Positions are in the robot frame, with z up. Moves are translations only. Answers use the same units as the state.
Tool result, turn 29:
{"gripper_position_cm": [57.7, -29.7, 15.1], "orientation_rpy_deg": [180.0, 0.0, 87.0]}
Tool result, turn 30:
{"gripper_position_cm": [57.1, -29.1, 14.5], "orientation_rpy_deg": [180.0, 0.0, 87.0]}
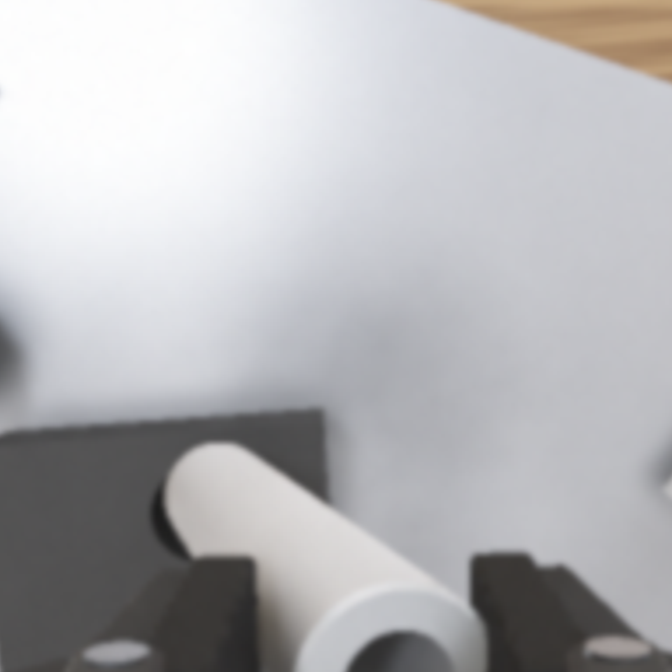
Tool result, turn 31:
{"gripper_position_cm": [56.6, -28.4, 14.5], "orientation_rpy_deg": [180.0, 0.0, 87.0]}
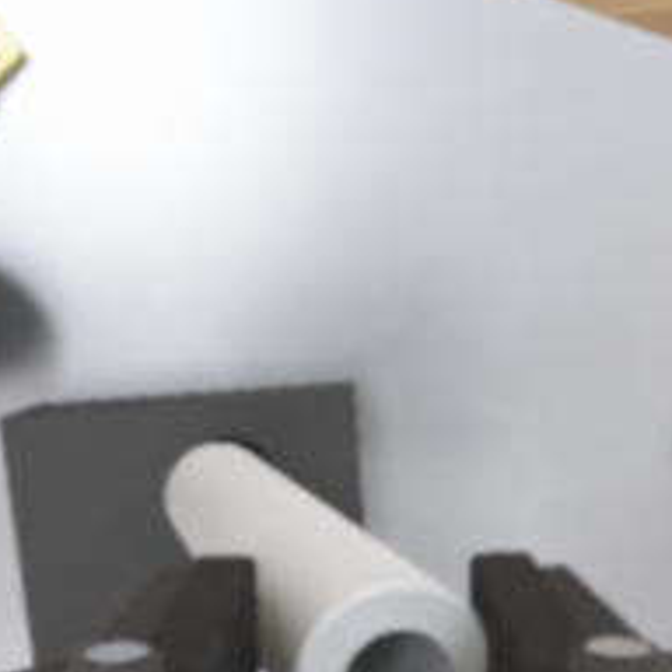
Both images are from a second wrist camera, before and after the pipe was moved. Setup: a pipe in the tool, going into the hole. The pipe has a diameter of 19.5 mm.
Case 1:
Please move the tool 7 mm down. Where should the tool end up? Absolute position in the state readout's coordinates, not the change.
[56.6, -28.4, 13.8]
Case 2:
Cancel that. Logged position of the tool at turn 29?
[57.7, -29.7, 15.1]
